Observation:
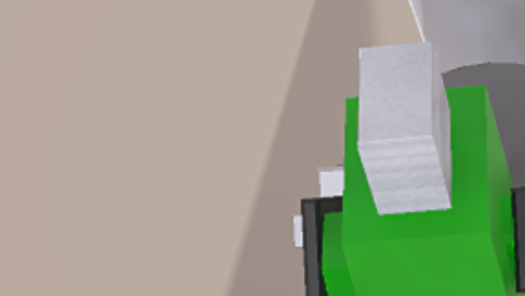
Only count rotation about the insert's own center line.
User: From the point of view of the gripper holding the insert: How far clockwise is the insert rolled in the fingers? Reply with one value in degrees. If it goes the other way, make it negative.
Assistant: 2
